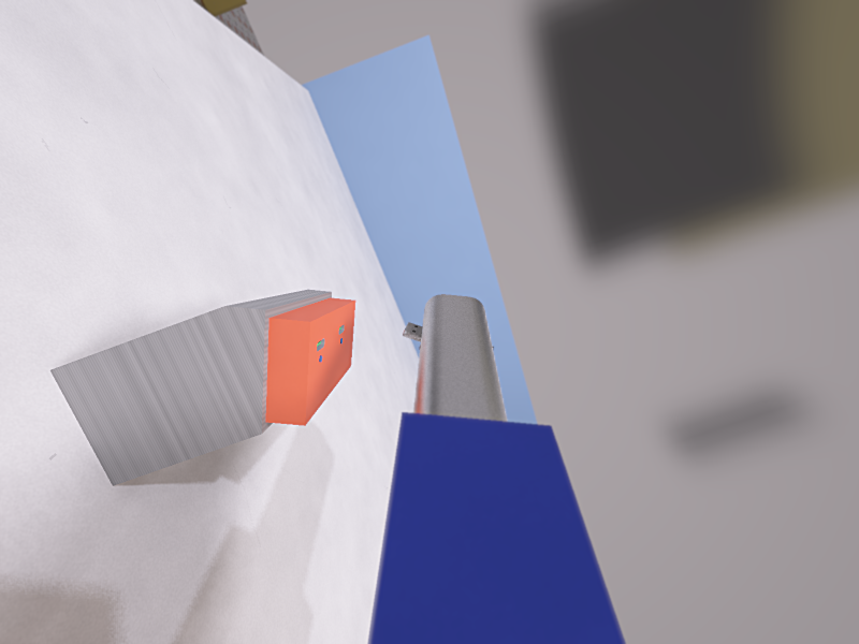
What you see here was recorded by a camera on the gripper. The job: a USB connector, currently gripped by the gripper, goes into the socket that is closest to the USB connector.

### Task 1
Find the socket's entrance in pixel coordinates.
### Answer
[341, 329]

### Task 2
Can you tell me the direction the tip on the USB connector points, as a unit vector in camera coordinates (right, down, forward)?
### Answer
[-0.95, -0.32, 0.02]

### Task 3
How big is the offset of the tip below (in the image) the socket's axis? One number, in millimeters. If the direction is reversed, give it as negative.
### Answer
-2.4

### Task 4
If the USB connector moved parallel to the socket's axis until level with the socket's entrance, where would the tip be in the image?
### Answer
[341, 322]

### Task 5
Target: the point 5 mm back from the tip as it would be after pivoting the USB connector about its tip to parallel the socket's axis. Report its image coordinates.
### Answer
[419, 330]

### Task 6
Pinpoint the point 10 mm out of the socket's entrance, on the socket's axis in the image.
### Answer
[369, 332]

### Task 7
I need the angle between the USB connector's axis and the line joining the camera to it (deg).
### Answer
85°

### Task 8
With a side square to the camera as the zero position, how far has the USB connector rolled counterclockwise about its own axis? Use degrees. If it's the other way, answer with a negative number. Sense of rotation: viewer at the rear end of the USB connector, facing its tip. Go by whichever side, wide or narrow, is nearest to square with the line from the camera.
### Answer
30

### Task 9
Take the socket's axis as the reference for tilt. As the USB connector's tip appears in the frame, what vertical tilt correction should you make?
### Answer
Tip tilted down

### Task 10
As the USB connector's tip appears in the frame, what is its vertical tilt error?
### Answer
Tip tilted up

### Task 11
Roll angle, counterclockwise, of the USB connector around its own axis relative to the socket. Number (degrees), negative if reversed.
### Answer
20

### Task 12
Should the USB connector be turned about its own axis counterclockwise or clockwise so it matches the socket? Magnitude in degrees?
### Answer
clockwise, 20°

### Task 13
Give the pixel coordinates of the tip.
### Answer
[405, 328]

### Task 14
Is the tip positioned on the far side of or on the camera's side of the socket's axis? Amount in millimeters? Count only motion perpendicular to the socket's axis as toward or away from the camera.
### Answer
camera's side, 0.9 mm
